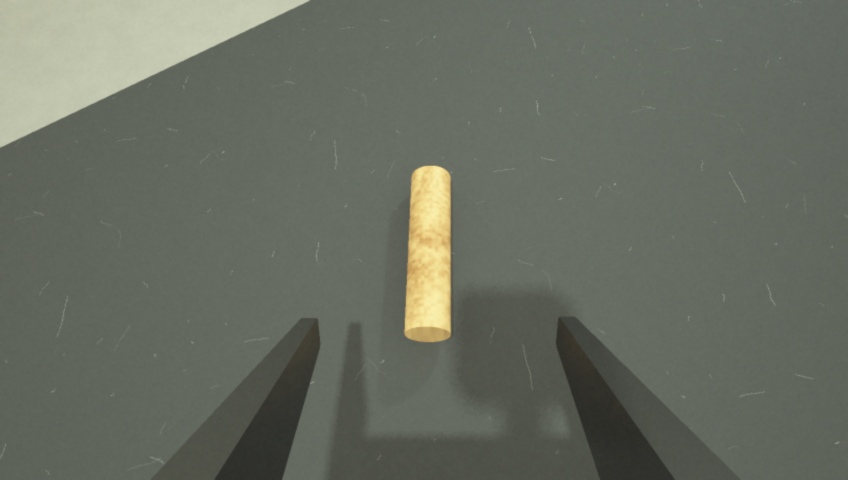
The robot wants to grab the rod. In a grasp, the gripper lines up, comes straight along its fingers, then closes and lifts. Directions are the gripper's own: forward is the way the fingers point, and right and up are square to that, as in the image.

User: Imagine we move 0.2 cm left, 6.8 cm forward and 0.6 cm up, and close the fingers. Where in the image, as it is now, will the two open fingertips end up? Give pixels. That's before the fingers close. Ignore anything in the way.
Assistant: (344, 244) and (519, 243)

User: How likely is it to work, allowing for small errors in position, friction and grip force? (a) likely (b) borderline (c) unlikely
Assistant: c

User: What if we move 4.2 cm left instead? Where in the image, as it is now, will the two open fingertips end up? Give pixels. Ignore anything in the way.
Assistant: (198, 331) and (434, 330)

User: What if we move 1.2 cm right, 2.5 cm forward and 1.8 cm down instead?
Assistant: (365, 339) and (569, 338)

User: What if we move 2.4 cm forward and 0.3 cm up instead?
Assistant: (331, 292) and (543, 291)

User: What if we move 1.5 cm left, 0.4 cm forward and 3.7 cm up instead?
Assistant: (266, 227) and (515, 225)
